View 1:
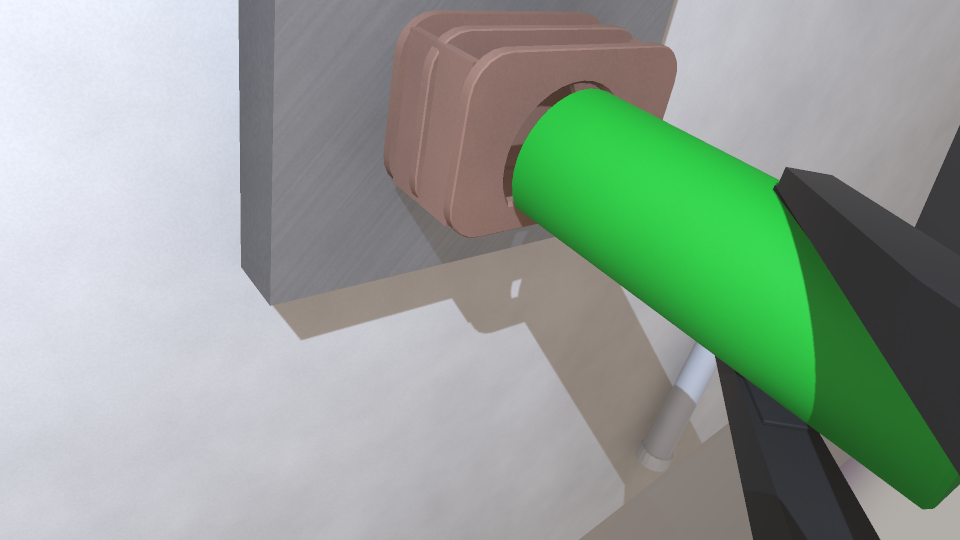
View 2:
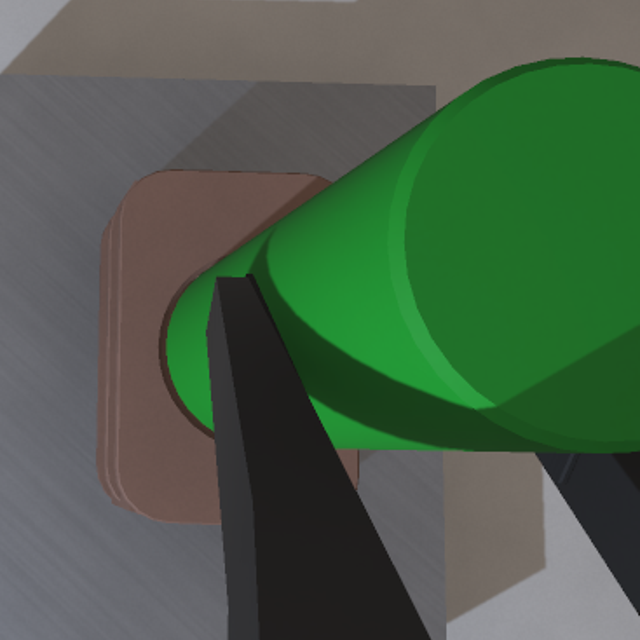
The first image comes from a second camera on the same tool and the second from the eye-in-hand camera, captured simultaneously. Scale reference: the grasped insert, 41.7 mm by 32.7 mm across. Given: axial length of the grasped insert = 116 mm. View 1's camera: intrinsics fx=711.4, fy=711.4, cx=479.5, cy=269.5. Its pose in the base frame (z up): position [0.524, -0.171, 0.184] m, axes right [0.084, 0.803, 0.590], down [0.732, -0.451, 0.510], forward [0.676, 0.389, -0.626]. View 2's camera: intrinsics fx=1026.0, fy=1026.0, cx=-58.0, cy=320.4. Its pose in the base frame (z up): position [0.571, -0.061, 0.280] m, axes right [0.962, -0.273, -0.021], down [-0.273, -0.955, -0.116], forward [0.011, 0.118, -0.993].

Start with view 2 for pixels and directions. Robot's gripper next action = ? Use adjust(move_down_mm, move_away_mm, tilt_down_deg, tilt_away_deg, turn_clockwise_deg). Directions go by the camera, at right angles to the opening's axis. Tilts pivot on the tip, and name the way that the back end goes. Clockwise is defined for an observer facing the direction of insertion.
adjust(0.0, -0.1, 0, 0, 0)
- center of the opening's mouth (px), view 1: [564, 156]
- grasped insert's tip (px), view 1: [568, 159]
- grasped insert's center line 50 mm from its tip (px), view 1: [709, 247]
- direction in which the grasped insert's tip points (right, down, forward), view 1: [-0.59, -0.52, 0.62]
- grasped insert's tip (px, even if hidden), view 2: [262, 349]
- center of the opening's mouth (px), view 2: [260, 350]
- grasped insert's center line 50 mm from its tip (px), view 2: [350, 323]
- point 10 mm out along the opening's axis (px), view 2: [274, 346]
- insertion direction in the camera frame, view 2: [0.02, 0.12, 0.99]
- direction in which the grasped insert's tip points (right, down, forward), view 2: [0.01, 0.12, 0.99]
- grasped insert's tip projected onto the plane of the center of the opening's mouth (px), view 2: [260, 350]
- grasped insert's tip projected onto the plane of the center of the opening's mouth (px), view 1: [564, 157]
